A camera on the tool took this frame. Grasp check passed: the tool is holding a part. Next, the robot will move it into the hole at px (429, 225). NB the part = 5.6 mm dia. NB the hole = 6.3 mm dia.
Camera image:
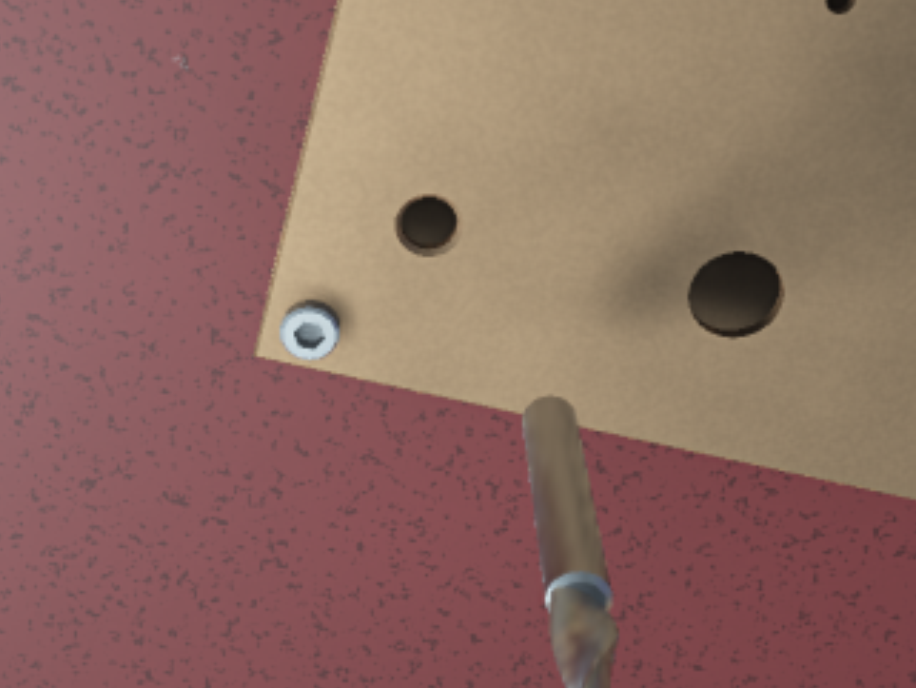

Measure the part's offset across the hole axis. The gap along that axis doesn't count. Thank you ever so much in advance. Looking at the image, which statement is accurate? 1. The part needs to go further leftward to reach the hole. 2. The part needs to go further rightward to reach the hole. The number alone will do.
1
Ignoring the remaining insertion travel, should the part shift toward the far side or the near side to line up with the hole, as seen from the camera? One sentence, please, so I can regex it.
It should shift toward the near side.
